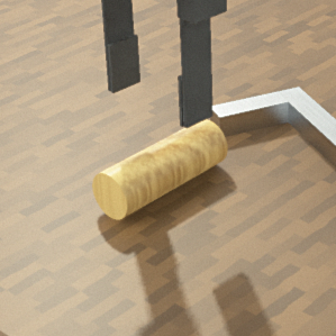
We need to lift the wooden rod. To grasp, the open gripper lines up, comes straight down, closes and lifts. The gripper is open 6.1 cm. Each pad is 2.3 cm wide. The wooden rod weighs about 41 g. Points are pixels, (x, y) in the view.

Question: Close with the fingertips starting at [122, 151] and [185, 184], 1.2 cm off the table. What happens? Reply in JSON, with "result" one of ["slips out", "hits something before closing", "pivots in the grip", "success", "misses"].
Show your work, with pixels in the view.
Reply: Way in: clear.
The fingers overlap it by 1.9 cm from their tips.
Width at the pads: 3.0 cm
Once gripped, the pads press on it head-on.
Weight: about 41 g
Center of mass: [162, 167], 0.1 cm horizontally from the middle of where it's gripped
The pads can hold that.
Answer: {"result": "success"}
